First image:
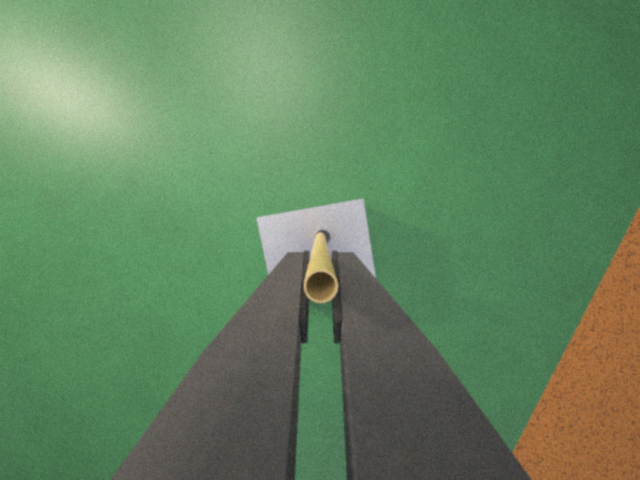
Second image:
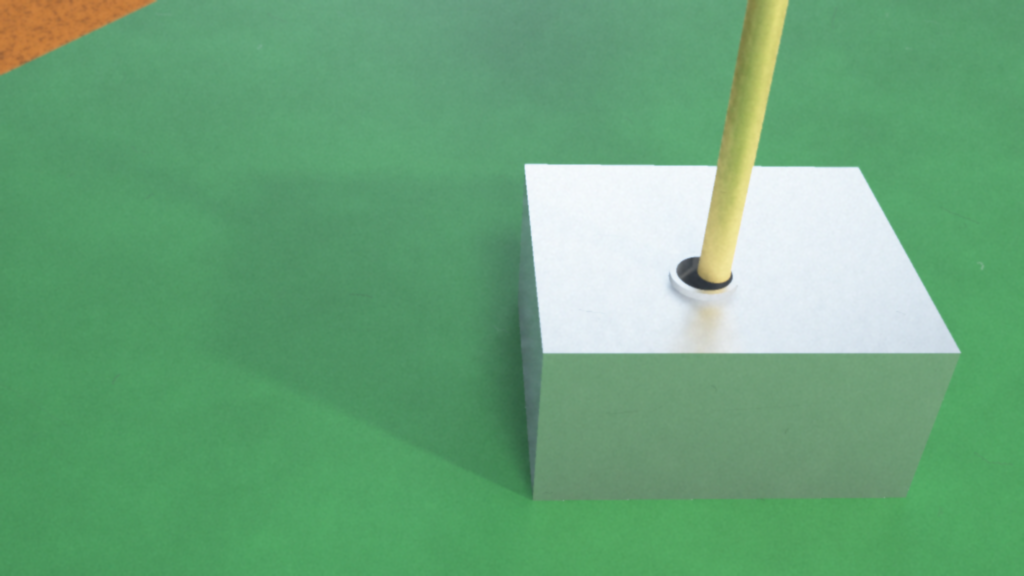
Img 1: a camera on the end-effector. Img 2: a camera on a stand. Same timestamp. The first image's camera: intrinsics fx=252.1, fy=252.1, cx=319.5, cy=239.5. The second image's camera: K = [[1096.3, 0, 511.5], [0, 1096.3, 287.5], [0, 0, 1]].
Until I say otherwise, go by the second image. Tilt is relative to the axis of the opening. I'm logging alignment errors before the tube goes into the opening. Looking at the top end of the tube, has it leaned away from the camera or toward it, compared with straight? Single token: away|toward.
toward
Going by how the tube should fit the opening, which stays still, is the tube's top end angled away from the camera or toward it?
The top end is angled 2 degrees toward the camera.
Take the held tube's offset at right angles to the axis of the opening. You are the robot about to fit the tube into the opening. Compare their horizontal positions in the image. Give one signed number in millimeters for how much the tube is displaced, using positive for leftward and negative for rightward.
-2 mm
